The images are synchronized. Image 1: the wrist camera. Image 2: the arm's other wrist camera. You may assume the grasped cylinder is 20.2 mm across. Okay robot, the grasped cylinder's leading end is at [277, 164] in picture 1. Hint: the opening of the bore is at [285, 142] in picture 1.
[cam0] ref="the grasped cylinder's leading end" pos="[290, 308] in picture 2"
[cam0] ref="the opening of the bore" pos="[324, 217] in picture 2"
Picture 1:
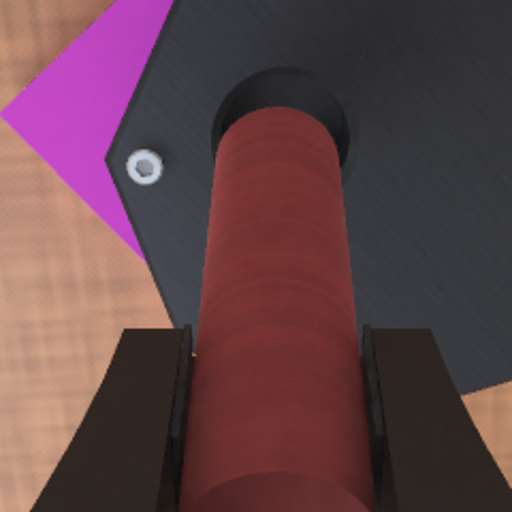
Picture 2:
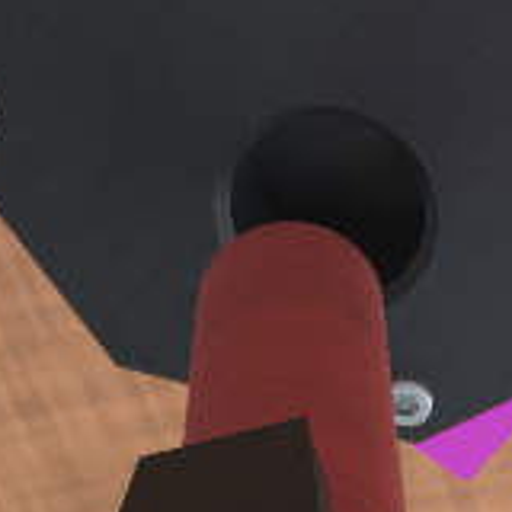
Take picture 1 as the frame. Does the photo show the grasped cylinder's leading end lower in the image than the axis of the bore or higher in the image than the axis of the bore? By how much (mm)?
1.0 mm higher

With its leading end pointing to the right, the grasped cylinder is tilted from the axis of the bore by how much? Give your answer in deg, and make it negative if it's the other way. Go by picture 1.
1

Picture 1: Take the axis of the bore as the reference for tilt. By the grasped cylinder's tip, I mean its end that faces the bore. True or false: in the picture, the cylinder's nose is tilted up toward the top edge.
True

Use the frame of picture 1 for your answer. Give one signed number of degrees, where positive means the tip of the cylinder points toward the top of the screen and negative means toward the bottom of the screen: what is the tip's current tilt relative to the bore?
11

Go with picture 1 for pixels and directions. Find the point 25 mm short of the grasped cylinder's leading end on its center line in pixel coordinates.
[277, 241]

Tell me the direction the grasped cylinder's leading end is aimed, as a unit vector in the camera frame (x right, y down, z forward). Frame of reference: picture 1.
[0.00, -0.58, 0.82]

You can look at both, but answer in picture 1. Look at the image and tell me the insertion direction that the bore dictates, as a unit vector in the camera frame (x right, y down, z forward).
[-0.02, -0.41, 0.91]

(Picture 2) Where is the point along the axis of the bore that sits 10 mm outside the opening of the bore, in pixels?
[309, 254]

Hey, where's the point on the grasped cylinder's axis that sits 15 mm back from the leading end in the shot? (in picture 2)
[290, 374]

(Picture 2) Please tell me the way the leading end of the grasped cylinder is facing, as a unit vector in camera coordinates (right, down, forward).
[0.00, -0.58, 0.82]

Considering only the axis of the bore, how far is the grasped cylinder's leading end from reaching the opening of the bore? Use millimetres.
19.4 mm

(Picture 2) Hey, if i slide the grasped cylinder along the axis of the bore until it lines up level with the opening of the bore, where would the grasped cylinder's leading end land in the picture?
[320, 233]

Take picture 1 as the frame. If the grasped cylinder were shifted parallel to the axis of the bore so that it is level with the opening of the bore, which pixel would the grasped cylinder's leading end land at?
[275, 136]

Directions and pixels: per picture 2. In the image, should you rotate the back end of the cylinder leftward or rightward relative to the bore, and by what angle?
Leftward, 9°
